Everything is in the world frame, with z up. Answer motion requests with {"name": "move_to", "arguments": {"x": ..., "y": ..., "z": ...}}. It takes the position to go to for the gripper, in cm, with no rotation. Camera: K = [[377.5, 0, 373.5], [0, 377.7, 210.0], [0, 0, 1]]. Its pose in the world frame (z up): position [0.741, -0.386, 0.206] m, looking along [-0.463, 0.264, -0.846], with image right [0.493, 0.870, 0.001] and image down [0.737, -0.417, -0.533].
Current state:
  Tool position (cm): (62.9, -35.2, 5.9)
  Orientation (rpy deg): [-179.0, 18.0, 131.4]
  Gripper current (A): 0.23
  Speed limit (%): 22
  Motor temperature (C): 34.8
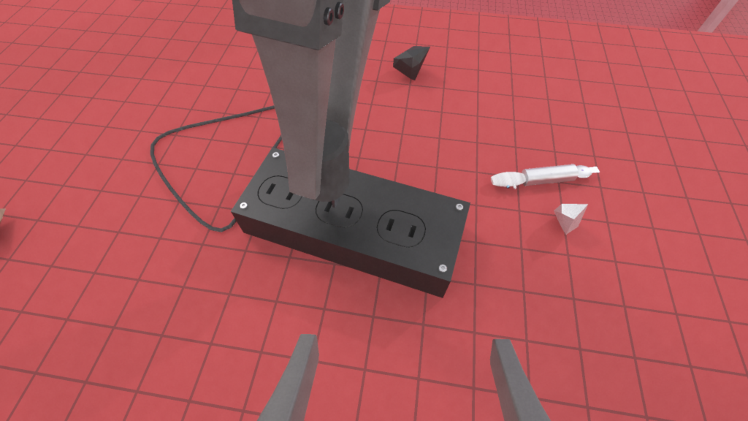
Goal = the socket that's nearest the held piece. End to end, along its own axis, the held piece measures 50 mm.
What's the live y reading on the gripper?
-35.2 cm
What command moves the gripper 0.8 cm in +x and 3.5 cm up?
{"name": "move_to", "arguments": {"x": 63.7, "y": -35.2, "z": 9.4}}
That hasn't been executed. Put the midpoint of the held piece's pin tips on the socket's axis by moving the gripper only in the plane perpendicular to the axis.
{"name": "move_to", "arguments": {"x": 63.4, "y": -34.7, "z": 5.9}}
